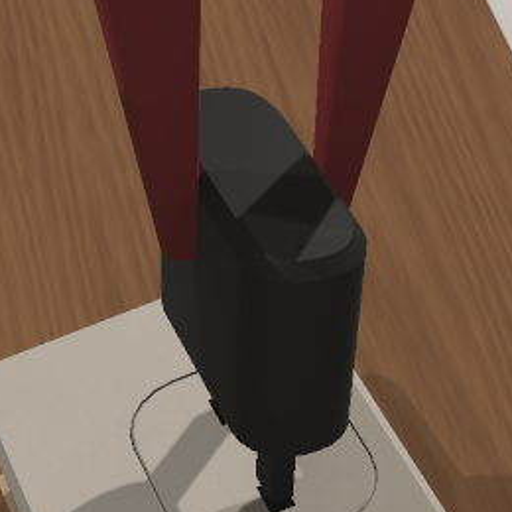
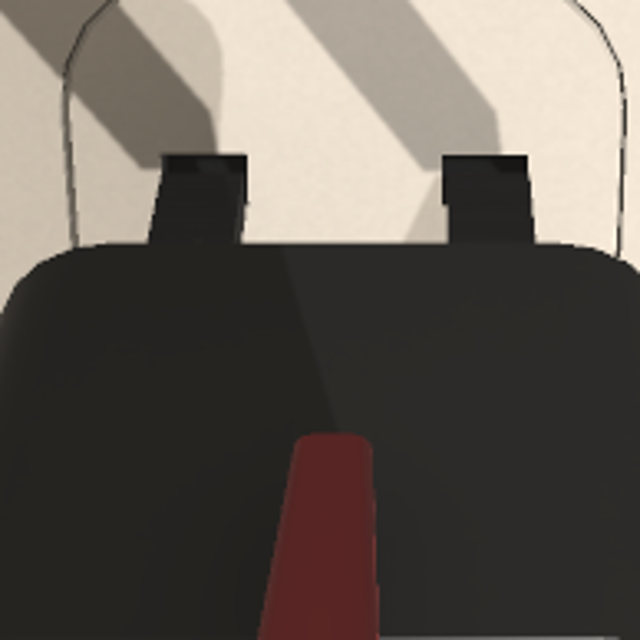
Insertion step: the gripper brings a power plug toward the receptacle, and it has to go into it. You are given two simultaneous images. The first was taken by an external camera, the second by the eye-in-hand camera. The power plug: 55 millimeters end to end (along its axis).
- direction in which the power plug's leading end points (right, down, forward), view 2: [0.00, -0.52, 0.85]
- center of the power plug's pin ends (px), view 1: (248, 443)
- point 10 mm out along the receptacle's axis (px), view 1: (242, 411)
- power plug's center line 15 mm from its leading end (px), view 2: (339, 311)
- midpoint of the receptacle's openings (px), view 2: (344, 180)
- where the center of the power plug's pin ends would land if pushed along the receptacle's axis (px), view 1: (250, 450)
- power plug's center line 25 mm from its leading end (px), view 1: (253, 330)
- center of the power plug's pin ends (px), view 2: (346, 190)

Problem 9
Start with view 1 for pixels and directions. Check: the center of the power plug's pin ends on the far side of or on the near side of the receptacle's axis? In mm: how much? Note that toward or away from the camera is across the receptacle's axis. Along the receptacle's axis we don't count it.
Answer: 0.2 mm to the far side

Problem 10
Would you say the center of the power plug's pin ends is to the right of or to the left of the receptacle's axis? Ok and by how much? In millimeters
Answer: 0.0 mm

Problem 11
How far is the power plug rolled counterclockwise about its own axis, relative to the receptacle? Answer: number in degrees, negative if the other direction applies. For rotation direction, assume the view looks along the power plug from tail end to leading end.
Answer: 0

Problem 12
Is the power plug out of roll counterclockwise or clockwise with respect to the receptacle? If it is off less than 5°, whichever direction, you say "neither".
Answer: neither
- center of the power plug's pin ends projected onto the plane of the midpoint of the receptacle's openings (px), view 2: (347, 180)

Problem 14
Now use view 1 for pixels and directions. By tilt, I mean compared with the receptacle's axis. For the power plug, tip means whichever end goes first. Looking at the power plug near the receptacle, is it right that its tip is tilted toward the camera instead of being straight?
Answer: Yes

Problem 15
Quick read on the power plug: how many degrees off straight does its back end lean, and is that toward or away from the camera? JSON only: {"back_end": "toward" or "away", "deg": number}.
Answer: {"back_end": "away", "deg": 2}

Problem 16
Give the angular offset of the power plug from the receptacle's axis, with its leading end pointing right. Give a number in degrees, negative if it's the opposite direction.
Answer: -10

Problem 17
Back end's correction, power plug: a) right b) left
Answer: b
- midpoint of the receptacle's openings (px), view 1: (250, 451)
